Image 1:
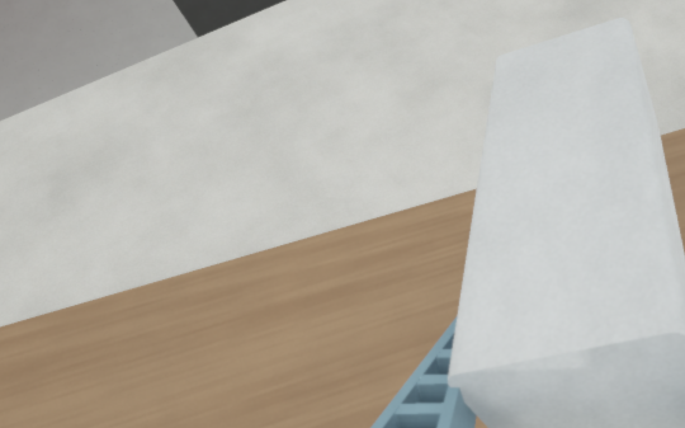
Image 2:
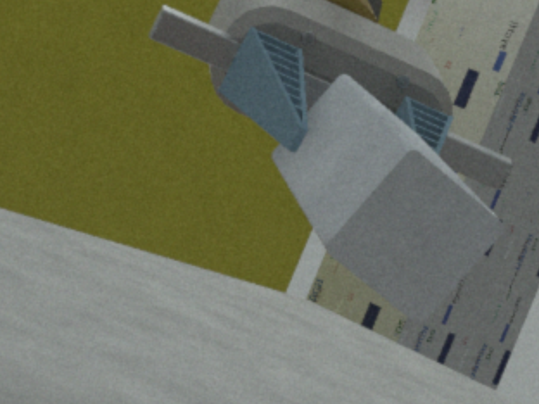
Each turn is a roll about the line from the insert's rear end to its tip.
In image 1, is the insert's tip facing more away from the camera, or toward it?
away
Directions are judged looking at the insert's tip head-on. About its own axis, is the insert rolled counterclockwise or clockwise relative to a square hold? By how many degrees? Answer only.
16 deg clockwise
